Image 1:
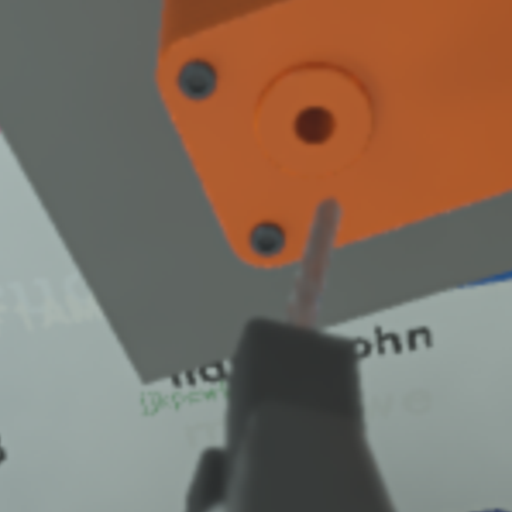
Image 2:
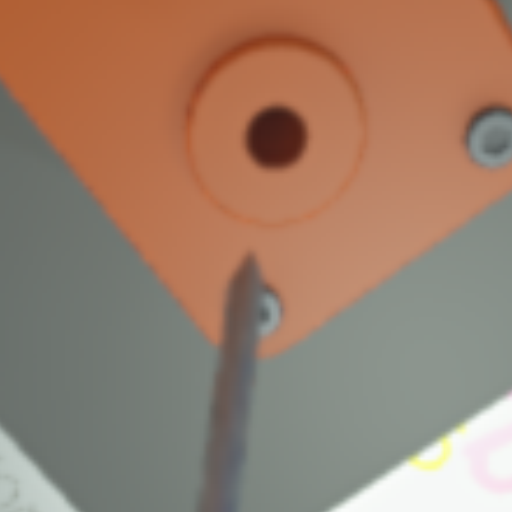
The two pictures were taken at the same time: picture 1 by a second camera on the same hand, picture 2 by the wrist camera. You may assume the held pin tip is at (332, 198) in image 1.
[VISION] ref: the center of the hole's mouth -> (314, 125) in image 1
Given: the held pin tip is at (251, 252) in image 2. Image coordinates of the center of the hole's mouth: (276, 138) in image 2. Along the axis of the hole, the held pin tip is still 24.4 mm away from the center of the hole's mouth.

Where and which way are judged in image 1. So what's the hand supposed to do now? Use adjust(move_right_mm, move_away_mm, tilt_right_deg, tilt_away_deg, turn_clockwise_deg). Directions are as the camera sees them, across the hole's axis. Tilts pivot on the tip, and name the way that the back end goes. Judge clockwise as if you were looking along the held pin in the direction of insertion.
adjust(-1.2, 3.3, 8, 11, 0)
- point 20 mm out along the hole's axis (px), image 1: (322, 204)
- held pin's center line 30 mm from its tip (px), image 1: (304, 304)
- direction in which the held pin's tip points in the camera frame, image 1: [0.14, -0.53, 0.84]
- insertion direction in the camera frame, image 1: [-0.02, -0.68, 0.74]
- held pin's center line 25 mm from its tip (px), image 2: (224, 461)
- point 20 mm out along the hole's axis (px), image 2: (292, 227)
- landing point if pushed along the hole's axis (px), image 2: (236, 141)
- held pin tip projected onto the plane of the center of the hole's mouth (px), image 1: (321, 101)
